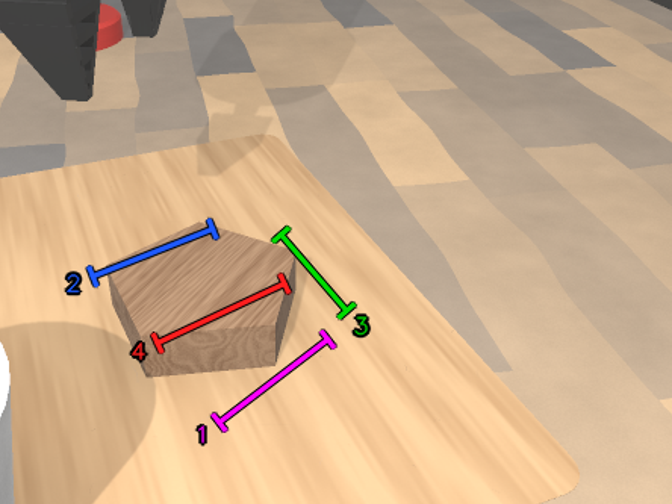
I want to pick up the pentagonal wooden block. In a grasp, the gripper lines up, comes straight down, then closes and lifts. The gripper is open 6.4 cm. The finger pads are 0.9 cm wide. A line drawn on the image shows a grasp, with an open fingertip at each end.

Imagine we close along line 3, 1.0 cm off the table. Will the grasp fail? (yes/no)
yes
